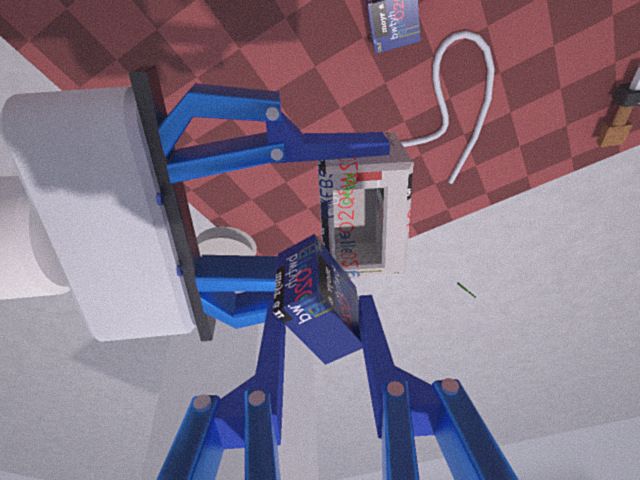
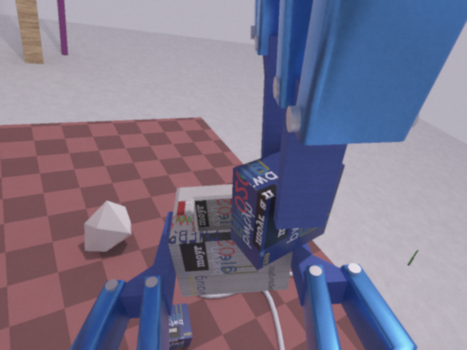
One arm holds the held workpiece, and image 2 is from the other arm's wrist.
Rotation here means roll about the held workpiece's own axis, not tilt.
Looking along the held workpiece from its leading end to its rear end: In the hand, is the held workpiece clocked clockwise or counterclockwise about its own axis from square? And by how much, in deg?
30° clockwise

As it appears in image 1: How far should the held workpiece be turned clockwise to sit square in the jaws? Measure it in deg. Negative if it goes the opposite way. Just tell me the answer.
30
